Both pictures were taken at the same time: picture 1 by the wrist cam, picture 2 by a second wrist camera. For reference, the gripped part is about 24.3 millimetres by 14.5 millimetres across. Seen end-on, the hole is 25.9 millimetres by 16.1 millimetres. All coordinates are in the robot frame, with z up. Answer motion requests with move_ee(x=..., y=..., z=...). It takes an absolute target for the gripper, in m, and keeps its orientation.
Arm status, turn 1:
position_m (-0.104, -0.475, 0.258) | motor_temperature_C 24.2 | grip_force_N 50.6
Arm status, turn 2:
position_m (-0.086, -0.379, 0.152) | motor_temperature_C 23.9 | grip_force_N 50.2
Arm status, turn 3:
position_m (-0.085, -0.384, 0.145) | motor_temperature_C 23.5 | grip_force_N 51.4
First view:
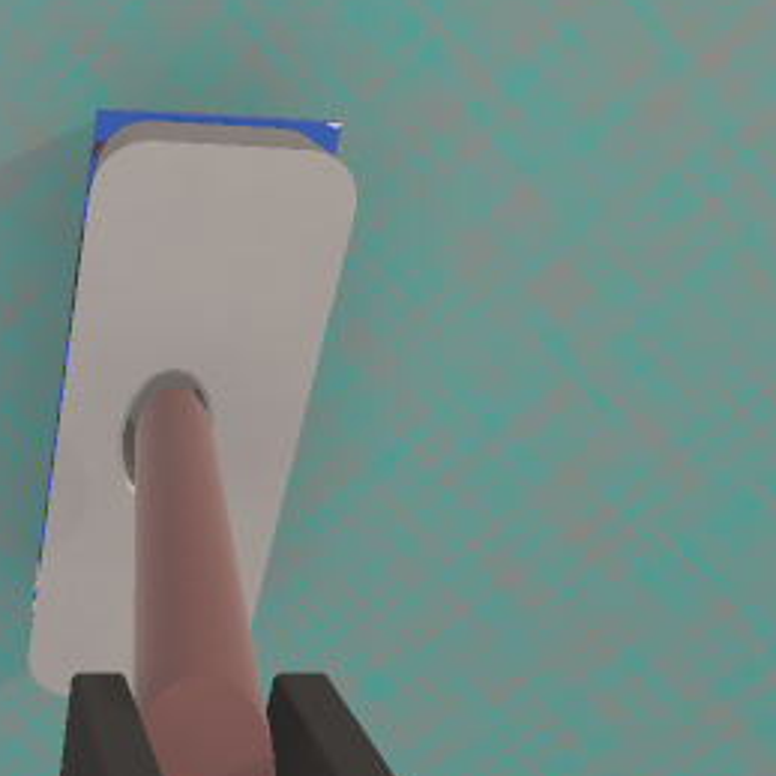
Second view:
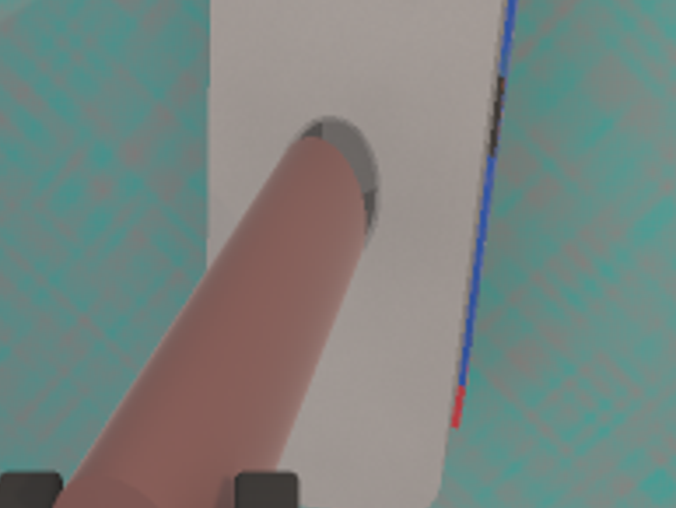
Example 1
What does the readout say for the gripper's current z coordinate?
0.145 m
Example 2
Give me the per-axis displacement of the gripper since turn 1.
(0.019, 0.091, -0.113)
